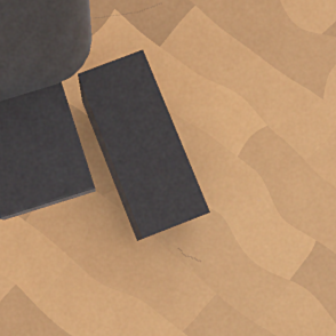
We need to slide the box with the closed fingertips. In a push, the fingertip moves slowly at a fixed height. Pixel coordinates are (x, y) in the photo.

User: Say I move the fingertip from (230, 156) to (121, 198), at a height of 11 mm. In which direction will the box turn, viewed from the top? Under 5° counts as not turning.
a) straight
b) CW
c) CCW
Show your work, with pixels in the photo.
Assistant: In the photo, it goes mostly left.
The center of mass is at (139, 151).
The push's line passes below the center of mass.
Pushing left, below the center of mass, turns it clockwise.
Answer: b
